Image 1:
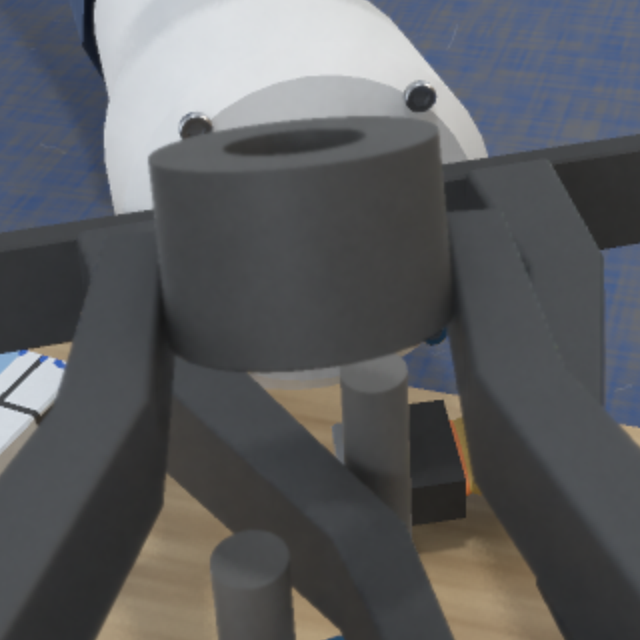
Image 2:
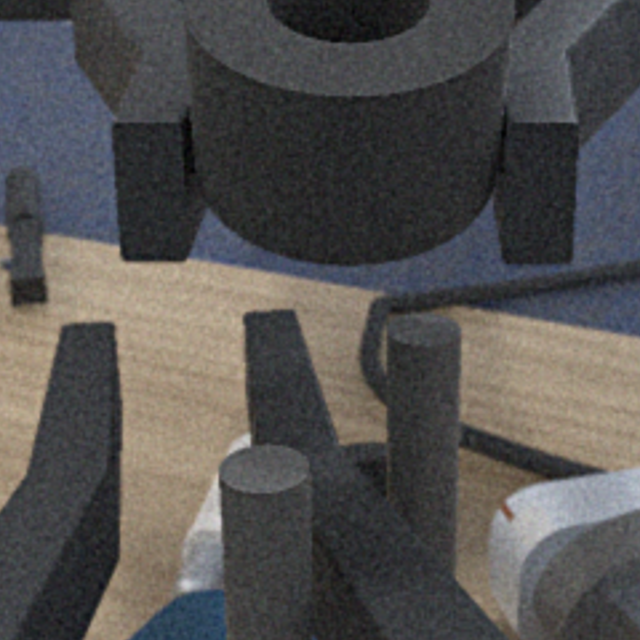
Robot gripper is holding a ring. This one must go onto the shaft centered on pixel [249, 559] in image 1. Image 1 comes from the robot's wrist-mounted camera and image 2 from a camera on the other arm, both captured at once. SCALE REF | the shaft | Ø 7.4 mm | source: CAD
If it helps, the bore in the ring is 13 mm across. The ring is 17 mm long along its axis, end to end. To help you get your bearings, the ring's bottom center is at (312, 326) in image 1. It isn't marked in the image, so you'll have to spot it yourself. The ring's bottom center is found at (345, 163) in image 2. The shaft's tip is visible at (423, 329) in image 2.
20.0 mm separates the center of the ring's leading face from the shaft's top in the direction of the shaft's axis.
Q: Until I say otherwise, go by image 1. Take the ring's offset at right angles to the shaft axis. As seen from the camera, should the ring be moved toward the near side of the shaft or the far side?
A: near
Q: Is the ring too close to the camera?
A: No.
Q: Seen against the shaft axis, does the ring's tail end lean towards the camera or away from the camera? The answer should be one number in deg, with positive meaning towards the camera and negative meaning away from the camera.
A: -21
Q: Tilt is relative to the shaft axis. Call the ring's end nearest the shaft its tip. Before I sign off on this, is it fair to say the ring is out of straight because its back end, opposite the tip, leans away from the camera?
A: Yes
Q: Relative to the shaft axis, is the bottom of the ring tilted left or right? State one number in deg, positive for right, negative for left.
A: 1
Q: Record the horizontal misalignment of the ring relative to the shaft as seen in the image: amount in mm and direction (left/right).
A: 7.5 mm right
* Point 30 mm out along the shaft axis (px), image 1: (224, 297)
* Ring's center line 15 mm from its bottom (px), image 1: (297, 167)
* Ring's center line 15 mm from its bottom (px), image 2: (348, 20)
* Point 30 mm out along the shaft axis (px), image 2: (427, 29)
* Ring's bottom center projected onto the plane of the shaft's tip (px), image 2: (347, 367)
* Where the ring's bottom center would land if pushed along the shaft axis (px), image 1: (323, 489)
